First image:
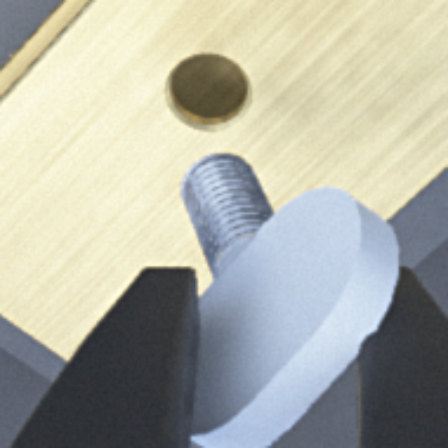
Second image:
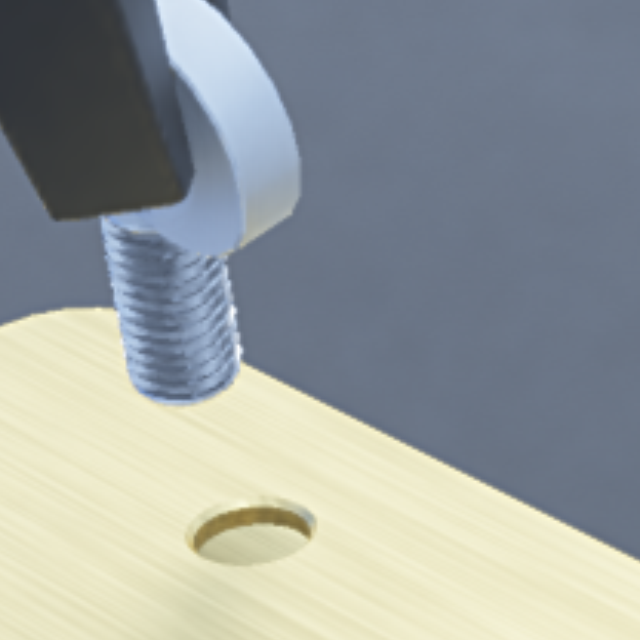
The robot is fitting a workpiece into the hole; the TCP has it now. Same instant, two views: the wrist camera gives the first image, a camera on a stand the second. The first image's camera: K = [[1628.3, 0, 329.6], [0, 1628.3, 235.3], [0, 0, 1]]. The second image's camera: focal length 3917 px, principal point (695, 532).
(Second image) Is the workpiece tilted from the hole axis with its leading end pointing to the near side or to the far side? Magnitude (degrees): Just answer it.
far side, 15°
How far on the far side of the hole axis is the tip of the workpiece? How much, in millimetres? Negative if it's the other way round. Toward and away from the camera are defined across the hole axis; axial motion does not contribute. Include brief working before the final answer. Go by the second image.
The second image: leading end at (185, 369), hole at (251, 530)
The first image: leading end at (218, 185), hole at (208, 93)
Let g be the gap along the axis, d the offset away from the second image's camera, and s the offset to the right in the second image
s ≈ -4.1 mm
In the second image it looks 14.3 mm out along the axis: 0.86 g + 0.52 d = 14.3
In the first image it looks 2.8 mm across the axis (right is positive): -0.94 d - 0.34 s = 2.8
Solving: g = 17.5 mm, d = -1.5 mm
Final answer: -1.5
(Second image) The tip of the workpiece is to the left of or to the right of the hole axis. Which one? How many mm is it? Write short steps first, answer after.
Leading end at (185, 369), hole at (251, 530)
Gap along the axis ≈ 17.6 mm
Pushed straight in, it lands at (206, 544)
Its miss has a component of 46.3 px left
Scale that way ≈ 11.4 px/mm
Offset = 46.3 / 11.4 = 4.1 mm
Final answer: left, 4.1 mm
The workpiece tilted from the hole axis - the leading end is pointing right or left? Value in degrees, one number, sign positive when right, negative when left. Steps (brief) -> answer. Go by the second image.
Leading end at (185, 369)
10 mm back along its center line: (170, 284)
If it were straight, that would be at (173, 266)
The difference has a component of 4.0 px left
At about 11.98 px/mm, that's 4.0 / 11.98 = 0.3 mm
Its rear end leans asin(0.3 / 10) = 2° that way, so its leading end points right
Final answer: 2
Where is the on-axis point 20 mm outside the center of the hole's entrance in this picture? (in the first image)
(198, 168)
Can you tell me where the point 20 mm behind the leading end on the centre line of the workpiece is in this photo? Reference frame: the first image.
(254, 268)
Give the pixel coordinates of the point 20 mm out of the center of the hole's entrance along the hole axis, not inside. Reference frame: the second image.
(229, 332)
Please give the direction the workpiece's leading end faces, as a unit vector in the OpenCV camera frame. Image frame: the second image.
[0.03, 0.68, 0.73]
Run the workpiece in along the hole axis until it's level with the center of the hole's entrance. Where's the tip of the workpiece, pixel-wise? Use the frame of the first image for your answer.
(226, 117)
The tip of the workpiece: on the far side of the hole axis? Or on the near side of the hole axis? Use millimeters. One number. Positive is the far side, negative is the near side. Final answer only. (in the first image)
3.3
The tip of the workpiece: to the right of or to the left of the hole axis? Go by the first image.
right
